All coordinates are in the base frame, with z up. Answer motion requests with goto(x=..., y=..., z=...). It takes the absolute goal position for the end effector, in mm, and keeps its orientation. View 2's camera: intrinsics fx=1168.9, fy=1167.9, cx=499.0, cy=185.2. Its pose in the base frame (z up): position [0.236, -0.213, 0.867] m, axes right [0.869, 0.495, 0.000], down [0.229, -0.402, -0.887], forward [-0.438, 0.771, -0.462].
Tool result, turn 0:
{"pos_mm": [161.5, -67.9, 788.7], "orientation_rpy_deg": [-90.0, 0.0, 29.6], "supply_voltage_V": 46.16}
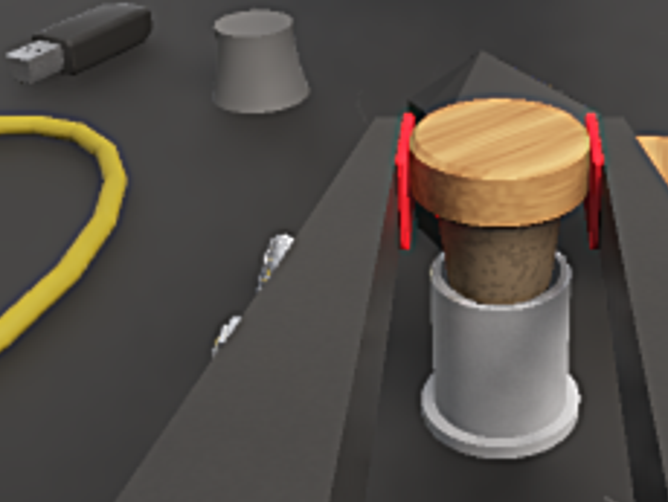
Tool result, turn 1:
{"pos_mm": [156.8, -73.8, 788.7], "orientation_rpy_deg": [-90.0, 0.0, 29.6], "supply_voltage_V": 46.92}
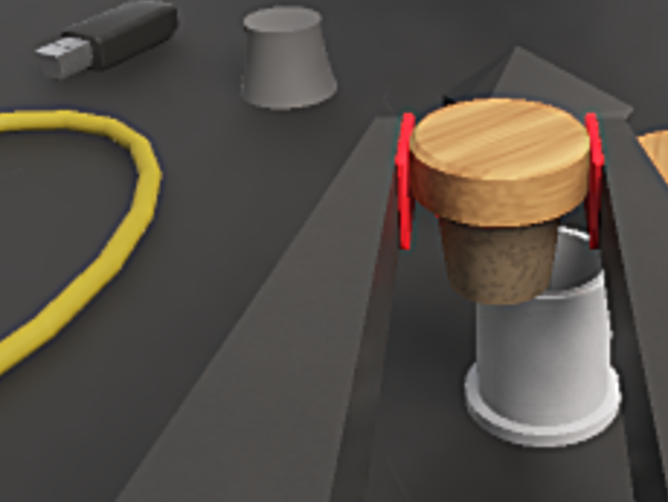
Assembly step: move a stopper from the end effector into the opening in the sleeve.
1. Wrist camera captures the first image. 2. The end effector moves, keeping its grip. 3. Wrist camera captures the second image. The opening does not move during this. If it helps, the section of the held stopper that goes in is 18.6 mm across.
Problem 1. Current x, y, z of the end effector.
[156.8, -73.8, 788.7]
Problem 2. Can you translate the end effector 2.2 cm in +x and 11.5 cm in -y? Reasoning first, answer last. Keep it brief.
Now at [156.8, -73.8, 788.7]
Move by [22.0, -115.0, 0.0]
x: 156.8 + 22.0 = 178.8
y: -73.8 - 115.0 = -188.8
z: 788.7 + 0.0 = 788.7
Final answer: goto(x=178.8, y=-188.8, z=788.7)
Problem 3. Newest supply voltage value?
46.92 V
